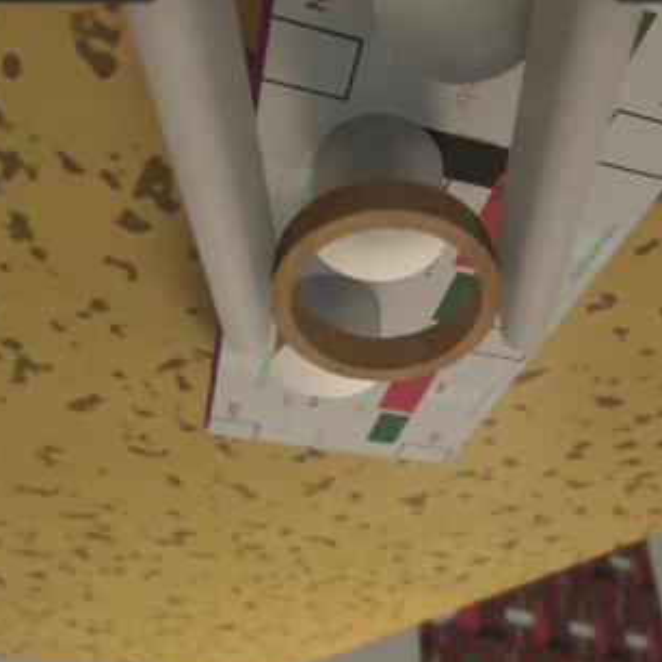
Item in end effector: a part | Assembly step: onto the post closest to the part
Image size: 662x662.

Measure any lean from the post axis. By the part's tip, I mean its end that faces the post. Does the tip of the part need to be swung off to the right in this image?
Yes.
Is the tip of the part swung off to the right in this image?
No.
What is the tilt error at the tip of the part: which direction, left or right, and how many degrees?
Left, 2°
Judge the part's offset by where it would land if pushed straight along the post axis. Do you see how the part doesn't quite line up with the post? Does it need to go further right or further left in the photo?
It needs to go further left.
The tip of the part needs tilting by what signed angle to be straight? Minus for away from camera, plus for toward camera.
+7°
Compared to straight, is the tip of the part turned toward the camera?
No
